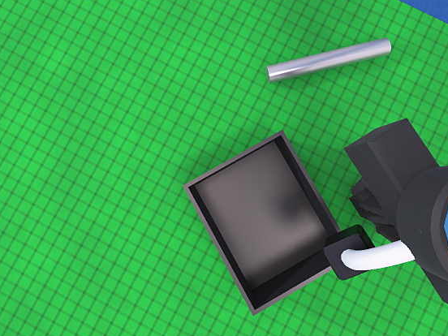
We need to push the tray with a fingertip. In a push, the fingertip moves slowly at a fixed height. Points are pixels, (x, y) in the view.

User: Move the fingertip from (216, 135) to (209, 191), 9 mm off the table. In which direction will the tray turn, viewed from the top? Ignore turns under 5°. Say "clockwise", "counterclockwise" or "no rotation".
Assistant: counterclockwise

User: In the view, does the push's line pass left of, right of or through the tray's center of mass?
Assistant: Left of it

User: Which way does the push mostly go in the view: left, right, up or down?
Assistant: down
